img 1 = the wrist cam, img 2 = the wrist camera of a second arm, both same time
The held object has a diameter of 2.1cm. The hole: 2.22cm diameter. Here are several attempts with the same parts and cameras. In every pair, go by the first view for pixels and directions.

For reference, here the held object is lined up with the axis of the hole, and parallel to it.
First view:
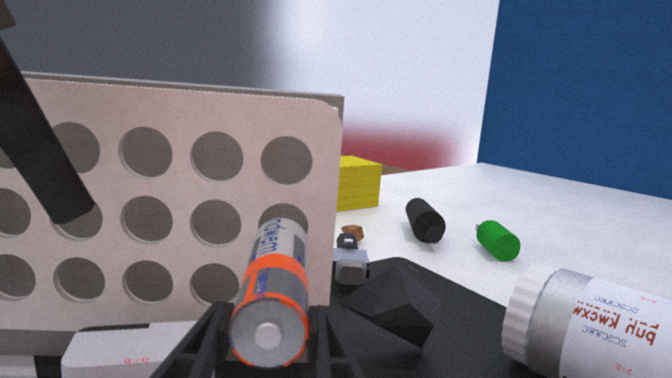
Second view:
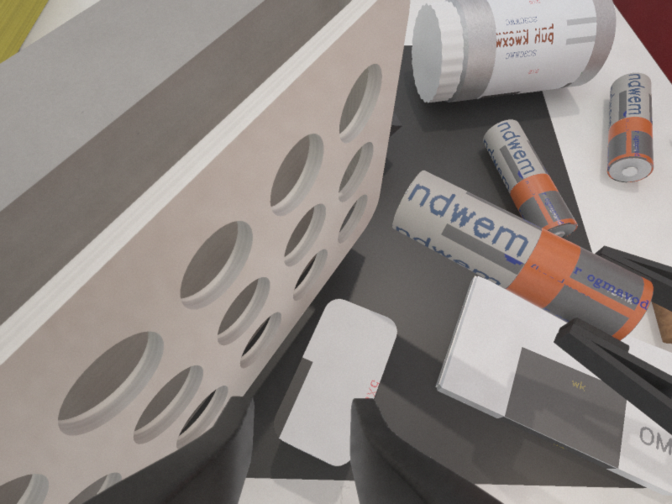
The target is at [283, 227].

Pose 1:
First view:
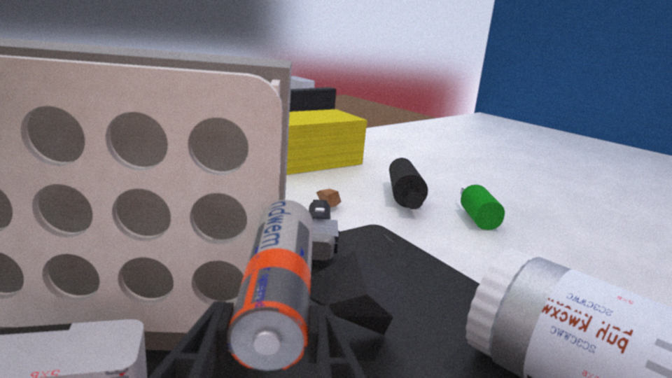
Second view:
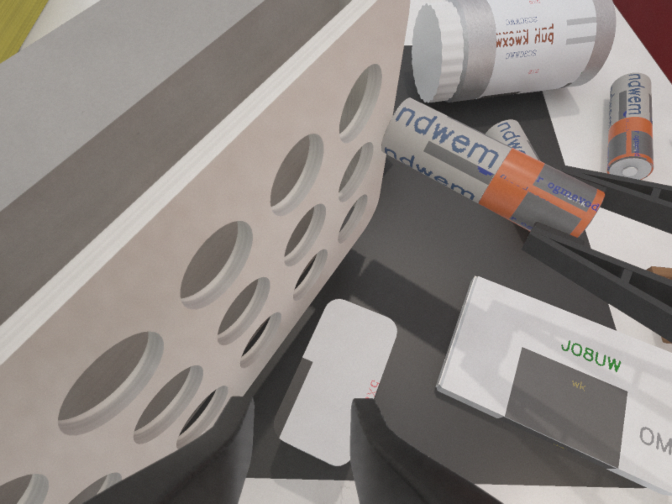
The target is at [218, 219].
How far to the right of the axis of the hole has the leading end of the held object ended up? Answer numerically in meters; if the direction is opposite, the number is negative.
0.0260
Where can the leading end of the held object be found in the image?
[286, 223]

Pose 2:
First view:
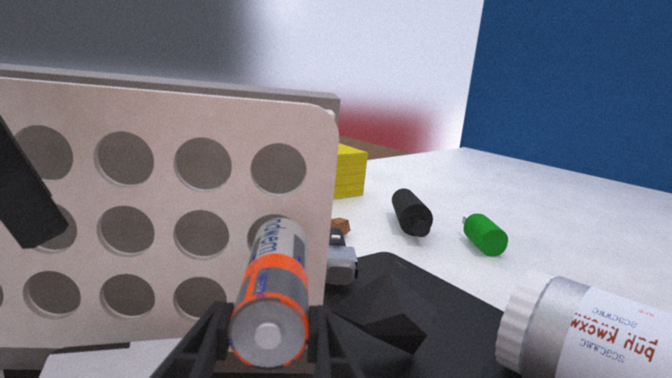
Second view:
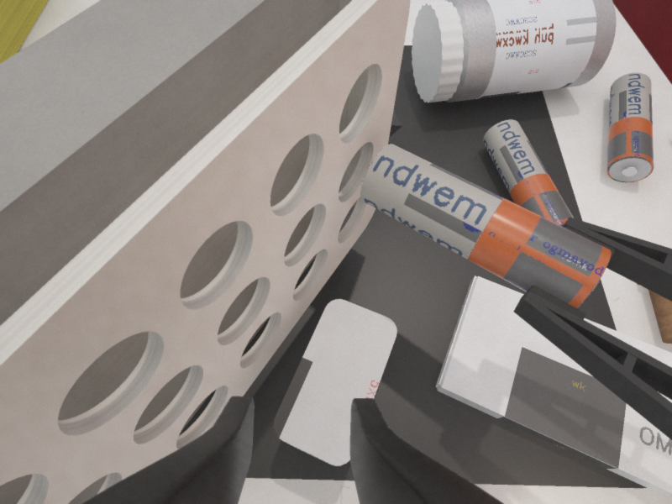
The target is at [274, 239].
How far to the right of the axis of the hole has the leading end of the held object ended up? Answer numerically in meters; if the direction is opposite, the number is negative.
0.0029
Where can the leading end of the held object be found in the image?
[281, 242]
